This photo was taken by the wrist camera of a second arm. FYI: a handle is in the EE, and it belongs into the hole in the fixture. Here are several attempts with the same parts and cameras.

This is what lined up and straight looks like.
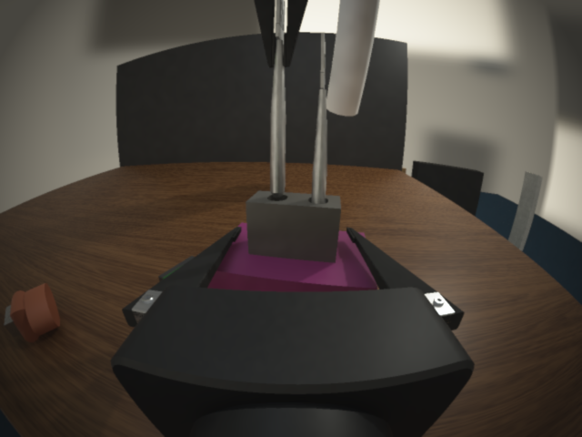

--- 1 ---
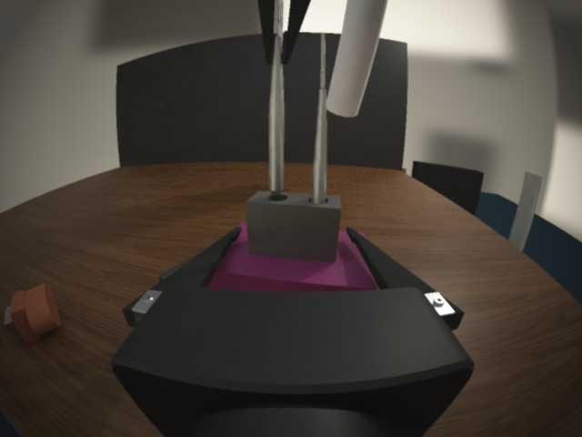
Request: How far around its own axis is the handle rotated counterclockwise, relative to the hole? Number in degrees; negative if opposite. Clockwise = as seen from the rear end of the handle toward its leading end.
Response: 0
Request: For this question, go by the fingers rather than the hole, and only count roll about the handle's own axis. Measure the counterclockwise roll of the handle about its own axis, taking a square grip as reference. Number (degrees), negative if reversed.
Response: 0
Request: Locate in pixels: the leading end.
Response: (276, 193)
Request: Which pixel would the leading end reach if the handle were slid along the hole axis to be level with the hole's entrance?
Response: (276, 197)
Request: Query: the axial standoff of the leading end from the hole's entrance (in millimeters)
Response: 2.9

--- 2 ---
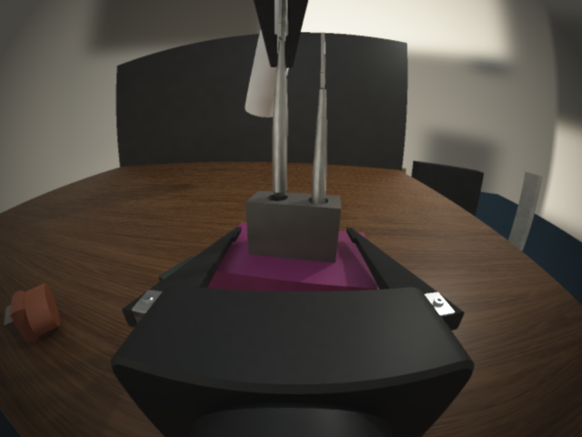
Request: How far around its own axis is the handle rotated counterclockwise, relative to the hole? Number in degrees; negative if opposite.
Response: 0
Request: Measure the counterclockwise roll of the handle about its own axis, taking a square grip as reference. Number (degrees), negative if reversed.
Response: -26
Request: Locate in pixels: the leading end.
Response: (279, 195)
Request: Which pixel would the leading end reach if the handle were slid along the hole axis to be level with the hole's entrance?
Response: (279, 197)
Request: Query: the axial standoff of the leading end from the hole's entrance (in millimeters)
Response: 1.0

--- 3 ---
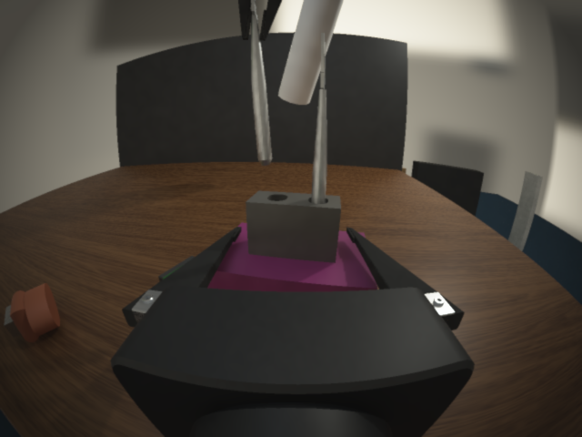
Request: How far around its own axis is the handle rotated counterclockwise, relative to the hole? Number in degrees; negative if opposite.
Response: 13
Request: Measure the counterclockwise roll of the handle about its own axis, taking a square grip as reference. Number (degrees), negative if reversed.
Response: 0
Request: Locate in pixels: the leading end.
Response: (265, 164)
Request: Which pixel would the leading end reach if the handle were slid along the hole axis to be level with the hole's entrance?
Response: (266, 196)
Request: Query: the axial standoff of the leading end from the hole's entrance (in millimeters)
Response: 23.2

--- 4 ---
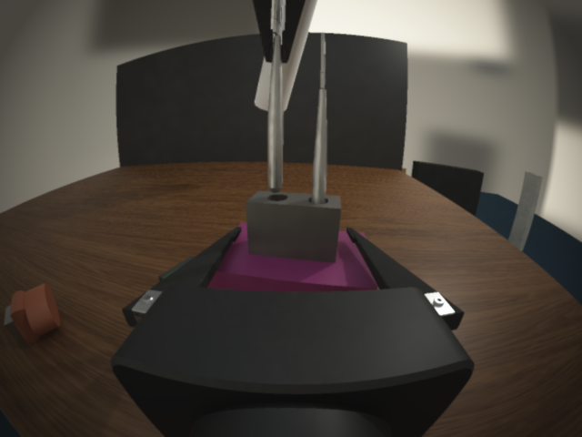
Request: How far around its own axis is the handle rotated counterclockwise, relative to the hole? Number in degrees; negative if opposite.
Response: 0
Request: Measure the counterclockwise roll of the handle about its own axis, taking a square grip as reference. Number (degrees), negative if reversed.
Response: -22
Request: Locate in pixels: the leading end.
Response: (275, 191)
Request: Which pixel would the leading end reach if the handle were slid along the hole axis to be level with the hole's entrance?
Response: (275, 197)
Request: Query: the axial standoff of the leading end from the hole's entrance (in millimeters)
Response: 4.3
